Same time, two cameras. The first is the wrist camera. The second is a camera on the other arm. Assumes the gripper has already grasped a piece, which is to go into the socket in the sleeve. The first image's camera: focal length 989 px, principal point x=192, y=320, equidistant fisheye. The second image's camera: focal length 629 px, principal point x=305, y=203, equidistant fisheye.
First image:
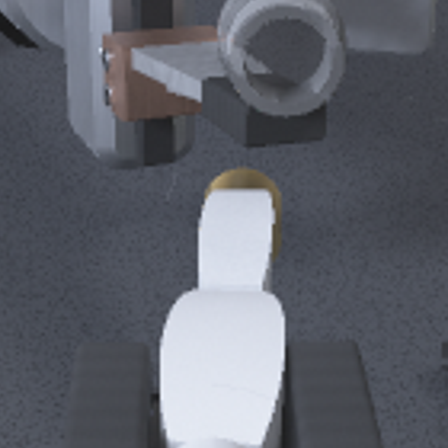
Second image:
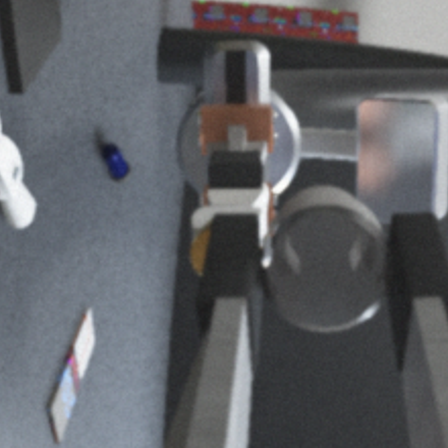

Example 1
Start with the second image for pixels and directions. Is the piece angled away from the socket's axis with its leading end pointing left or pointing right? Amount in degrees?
Right, 1°
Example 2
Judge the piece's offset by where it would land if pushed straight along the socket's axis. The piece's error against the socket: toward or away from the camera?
Away
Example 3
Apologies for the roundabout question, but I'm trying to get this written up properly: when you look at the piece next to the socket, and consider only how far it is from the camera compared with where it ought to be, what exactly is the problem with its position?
It's too far from the camera
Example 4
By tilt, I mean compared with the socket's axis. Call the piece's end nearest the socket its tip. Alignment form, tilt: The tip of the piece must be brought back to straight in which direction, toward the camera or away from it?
The tip must be brought back 4° away from the camera.
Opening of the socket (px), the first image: x=287, y=61
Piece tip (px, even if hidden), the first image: x=243, y=202
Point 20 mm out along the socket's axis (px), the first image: x=296, y=95
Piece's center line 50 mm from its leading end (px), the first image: x=225, y=383
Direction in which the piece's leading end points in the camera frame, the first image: [0.09, -0.50, 0.86]
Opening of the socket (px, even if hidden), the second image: x=322, y=232
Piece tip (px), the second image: x=218, y=255
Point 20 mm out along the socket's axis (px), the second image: x=320, y=208
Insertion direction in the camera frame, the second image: [0.00, 0.22, -0.98]
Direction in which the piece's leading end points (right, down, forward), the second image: [0.03, 0.16, -0.99]
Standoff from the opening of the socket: 6 mm
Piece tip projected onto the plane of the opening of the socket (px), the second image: x=214, y=264
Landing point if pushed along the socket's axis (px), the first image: x=242, y=189
